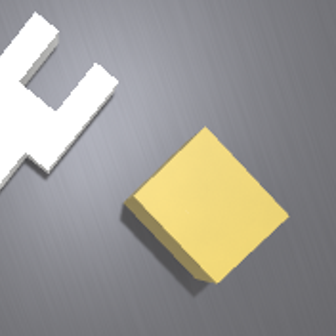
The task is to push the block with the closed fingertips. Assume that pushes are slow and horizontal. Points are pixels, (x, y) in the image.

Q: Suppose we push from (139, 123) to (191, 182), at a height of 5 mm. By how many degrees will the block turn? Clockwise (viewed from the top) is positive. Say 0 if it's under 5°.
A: 16
